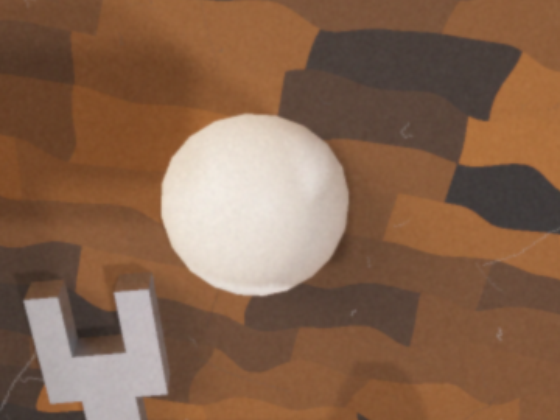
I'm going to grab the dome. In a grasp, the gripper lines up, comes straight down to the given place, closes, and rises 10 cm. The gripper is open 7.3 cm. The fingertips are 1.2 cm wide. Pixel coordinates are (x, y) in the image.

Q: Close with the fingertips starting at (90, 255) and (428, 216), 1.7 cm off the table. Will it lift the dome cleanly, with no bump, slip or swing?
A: No
